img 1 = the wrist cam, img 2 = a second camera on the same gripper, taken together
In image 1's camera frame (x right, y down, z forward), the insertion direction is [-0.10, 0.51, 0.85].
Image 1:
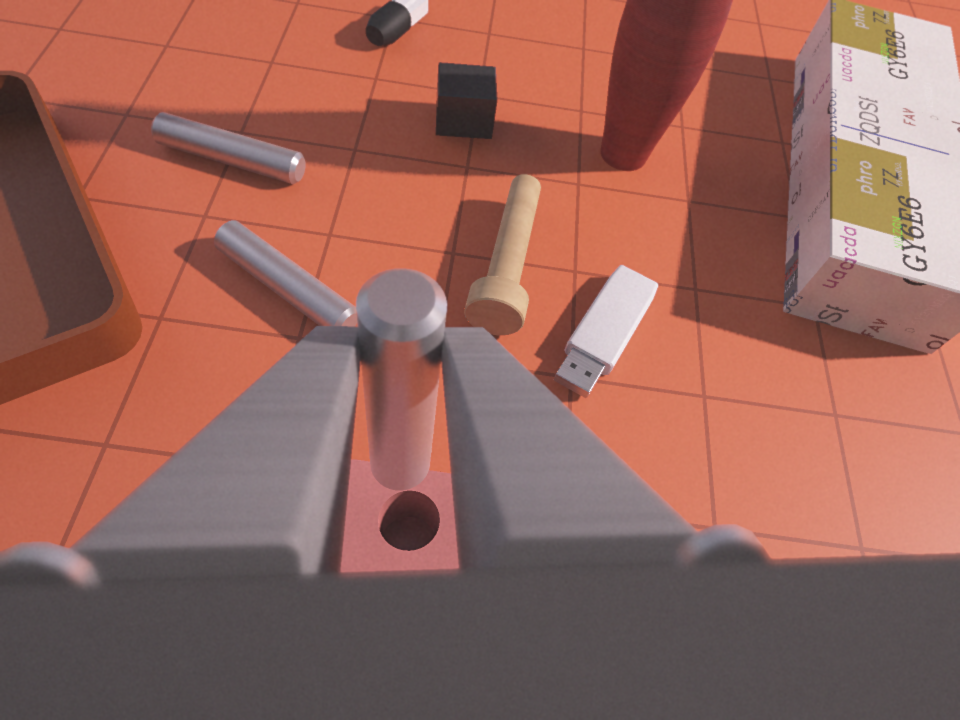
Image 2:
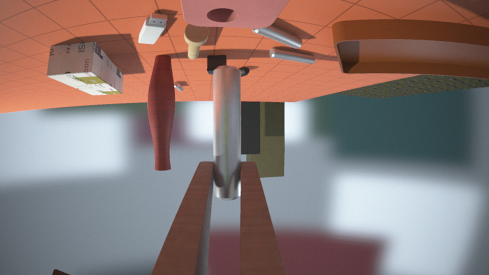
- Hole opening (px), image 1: (409,520)
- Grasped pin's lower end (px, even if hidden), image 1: (400,465)
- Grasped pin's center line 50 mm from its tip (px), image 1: (401,323)
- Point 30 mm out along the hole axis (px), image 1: (411,470)
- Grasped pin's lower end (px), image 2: (227,67)
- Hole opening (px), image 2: (222,15)
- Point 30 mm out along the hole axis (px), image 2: (221,80)
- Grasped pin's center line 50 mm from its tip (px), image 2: (227,184)
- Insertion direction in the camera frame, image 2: [0.00, -1.00, -0.06]
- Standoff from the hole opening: 23.6 mm
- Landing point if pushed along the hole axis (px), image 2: (227,19)
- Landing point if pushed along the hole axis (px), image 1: (400,504)
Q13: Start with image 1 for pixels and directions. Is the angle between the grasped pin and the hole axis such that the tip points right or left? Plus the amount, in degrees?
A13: 0 degrees
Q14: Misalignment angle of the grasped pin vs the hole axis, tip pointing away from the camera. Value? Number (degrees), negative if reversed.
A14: 0
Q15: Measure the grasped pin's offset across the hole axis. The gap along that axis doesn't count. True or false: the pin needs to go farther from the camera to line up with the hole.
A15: False
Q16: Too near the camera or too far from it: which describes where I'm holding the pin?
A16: Too far from it.
